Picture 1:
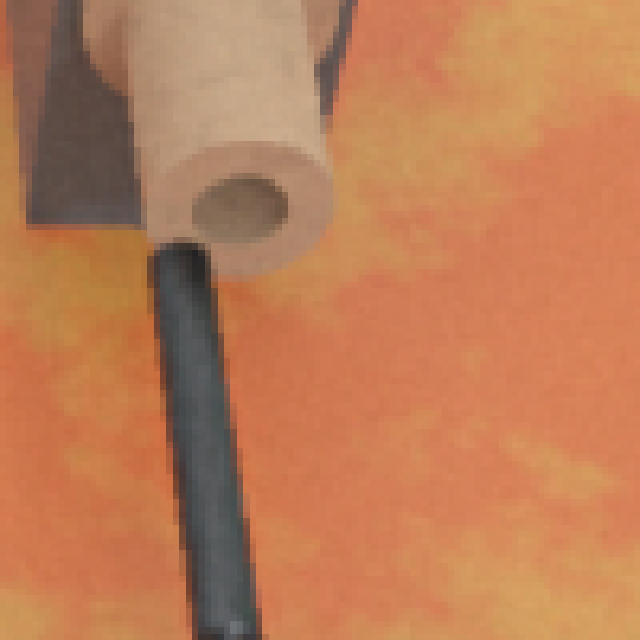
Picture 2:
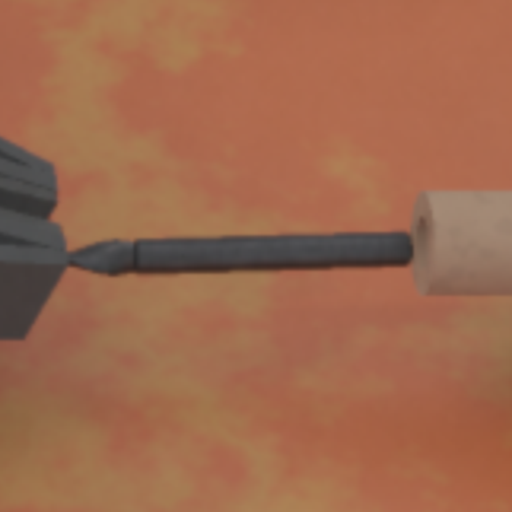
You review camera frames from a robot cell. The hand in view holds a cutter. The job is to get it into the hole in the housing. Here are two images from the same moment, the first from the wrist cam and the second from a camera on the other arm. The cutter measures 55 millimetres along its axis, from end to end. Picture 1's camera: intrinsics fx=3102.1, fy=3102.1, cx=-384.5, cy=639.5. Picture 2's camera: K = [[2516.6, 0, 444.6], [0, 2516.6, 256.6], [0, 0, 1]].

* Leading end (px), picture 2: [409, 248]
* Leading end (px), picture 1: [178, 258]
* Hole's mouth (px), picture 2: [422, 243]
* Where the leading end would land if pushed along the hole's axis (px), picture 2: [411, 248]
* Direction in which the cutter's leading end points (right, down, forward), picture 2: [0.97, -0.03, 0.23]
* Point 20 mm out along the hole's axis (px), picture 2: [197, 244]
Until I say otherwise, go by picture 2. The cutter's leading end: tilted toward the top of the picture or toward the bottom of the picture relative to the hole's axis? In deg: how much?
Up, 1°
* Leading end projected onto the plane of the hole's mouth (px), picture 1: [178, 256]
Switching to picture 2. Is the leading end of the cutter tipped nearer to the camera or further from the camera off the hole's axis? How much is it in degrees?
Nearer, 1°
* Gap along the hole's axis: 0.0002 m
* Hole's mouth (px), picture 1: [239, 211]
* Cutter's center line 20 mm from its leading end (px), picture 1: [218, 568]
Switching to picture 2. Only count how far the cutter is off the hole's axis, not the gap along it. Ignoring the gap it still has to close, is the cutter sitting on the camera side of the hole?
No
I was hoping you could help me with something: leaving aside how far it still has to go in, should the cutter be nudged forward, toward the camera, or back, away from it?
forward
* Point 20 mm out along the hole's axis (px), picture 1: [284, 513]
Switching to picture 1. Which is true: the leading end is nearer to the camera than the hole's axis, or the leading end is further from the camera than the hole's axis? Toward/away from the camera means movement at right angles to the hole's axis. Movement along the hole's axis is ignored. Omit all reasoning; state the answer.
Further
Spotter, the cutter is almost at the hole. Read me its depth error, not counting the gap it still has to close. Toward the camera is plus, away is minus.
-2.4 mm
